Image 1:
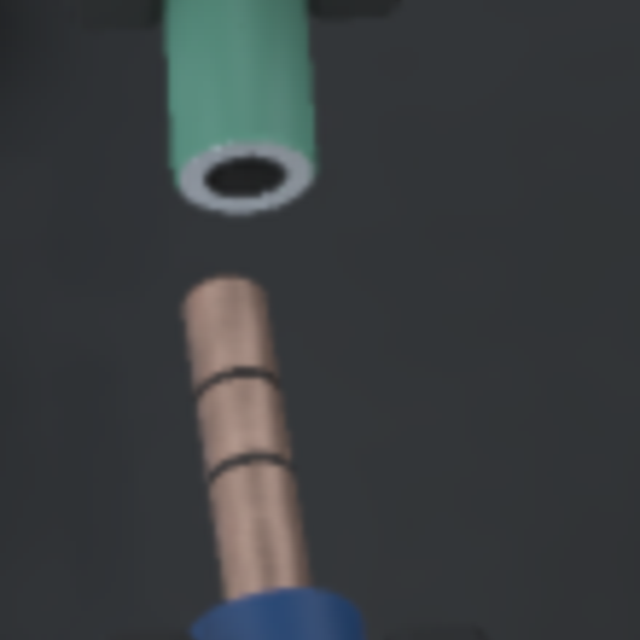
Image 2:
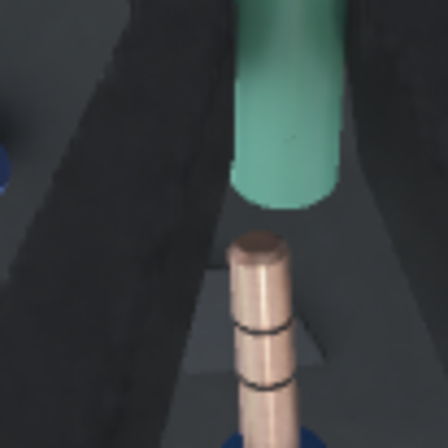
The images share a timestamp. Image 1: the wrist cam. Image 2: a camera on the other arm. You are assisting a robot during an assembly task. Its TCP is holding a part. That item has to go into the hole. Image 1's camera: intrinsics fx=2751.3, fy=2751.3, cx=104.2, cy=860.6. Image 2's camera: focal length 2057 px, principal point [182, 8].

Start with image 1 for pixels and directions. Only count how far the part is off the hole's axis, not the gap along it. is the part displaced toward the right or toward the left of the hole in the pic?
toward the left
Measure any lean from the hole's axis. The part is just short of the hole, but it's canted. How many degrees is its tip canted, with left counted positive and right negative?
+5°
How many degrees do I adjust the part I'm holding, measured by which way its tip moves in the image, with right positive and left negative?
5°
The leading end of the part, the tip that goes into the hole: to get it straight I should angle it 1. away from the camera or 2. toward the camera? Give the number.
2
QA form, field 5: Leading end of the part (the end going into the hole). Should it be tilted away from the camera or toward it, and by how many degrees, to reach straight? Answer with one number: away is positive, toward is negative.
-8°
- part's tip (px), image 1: [222, 294]
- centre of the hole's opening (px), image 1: [245, 177]
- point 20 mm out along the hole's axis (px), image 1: [259, 412]
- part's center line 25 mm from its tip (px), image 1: [265, 573]
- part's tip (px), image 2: [258, 242]
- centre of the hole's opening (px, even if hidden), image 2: [282, 174]
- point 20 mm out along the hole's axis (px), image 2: [277, 311]
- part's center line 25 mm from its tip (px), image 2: [270, 425]
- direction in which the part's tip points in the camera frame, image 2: [-0.07, -0.87, -0.49]
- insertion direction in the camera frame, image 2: [0.00, -0.79, -0.61]
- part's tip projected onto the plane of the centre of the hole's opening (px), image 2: [260, 173]
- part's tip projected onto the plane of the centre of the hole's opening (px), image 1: [216, 179]
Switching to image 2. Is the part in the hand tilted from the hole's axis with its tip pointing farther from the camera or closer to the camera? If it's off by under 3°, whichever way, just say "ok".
farther
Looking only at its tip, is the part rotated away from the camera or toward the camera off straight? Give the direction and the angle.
Away from the camera, 8°
